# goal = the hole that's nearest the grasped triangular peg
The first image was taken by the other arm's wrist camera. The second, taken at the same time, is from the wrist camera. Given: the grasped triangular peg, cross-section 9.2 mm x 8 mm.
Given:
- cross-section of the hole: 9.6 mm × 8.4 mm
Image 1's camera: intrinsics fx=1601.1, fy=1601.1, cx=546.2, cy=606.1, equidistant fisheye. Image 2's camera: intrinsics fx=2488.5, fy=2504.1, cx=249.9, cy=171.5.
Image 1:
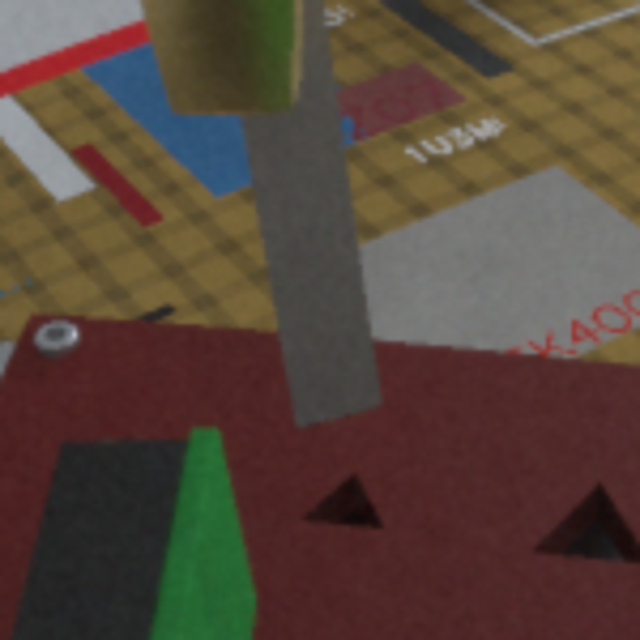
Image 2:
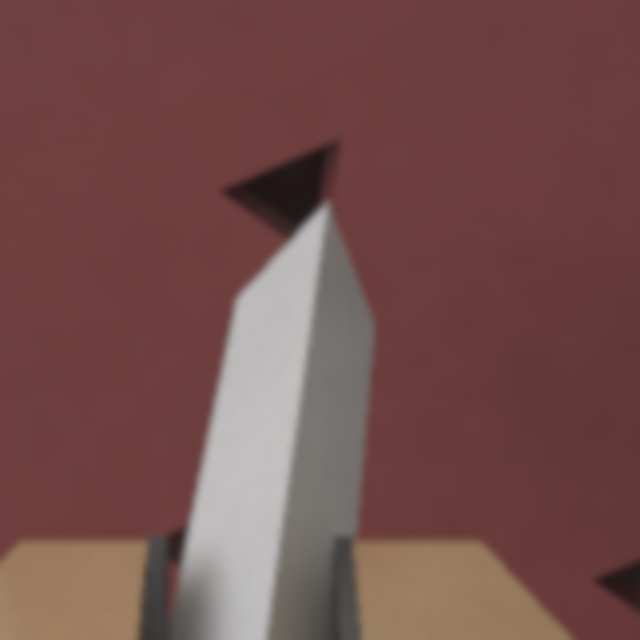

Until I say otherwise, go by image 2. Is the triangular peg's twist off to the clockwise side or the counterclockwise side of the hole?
counterclockwise
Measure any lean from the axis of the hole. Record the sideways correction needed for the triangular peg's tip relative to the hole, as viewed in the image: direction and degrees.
Left, 11°
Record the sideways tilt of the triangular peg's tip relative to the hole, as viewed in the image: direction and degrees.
Right, 11°
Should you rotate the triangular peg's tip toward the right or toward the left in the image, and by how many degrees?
Toward the left, 11°
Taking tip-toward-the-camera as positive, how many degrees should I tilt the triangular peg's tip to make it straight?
-3 degrees
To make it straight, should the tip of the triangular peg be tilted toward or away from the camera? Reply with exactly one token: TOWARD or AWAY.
AWAY
